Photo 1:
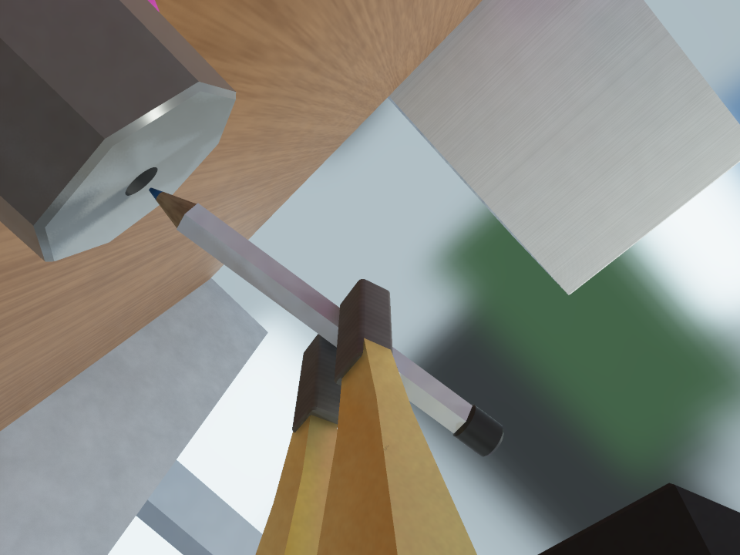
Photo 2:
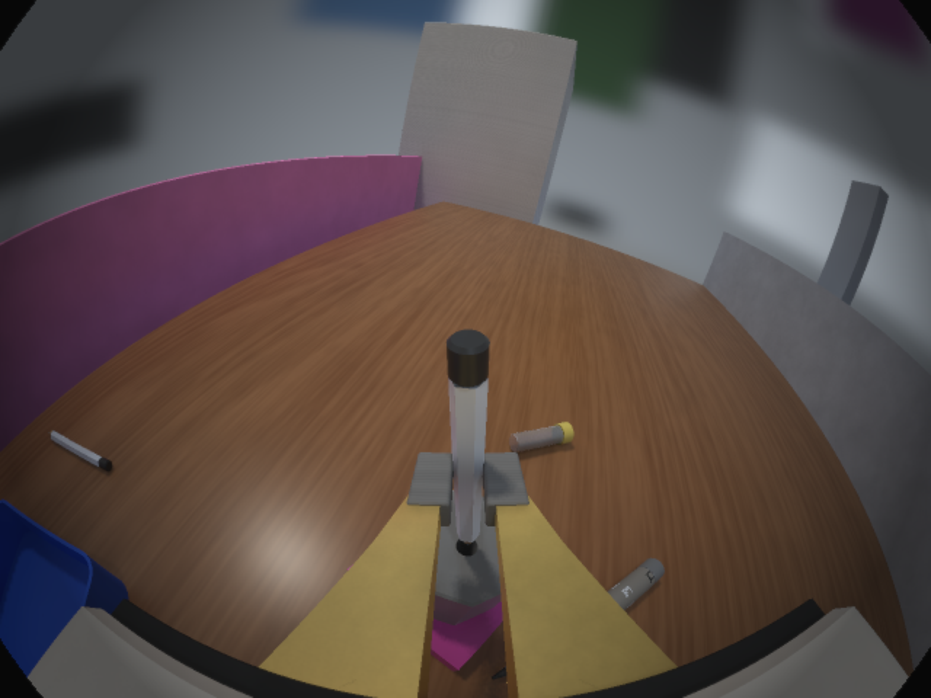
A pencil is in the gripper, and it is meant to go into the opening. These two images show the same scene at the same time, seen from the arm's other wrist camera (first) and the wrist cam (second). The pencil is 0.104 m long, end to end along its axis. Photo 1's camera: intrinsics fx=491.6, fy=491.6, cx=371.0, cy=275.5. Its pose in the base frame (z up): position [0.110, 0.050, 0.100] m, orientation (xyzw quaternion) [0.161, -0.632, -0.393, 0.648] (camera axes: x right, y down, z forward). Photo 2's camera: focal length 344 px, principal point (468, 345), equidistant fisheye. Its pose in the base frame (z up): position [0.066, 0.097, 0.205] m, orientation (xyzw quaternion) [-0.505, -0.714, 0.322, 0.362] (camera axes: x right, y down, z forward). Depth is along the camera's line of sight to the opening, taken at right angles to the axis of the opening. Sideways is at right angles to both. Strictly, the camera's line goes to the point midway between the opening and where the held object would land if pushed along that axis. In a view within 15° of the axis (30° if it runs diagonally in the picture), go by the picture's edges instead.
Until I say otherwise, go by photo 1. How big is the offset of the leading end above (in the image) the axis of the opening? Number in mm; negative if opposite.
0

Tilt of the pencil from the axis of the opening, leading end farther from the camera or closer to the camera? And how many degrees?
8 degrees farther

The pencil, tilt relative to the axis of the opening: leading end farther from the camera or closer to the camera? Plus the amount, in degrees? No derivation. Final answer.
8 degrees farther
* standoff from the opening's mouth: 3 mm
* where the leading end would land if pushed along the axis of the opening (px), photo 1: (142, 181)
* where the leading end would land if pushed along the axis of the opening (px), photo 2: (466, 546)
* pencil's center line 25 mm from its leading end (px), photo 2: (468, 518)
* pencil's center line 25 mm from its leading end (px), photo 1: (234, 251)
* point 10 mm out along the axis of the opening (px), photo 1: (173, 211)
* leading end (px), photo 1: (150, 189)

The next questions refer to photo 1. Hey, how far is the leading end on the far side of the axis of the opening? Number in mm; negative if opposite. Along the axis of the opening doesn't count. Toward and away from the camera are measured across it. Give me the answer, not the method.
0

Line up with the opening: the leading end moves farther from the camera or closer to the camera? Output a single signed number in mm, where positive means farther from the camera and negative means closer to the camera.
0
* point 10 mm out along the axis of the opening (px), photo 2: (471, 537)
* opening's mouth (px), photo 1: (141, 181)
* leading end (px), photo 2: (468, 543)

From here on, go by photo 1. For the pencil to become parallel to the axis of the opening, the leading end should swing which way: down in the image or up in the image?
up

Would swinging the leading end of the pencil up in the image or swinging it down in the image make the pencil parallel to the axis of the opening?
up
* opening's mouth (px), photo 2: (466, 546)

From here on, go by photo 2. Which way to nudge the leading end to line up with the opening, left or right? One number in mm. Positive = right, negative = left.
0

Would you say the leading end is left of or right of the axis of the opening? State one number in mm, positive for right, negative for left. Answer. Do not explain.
0
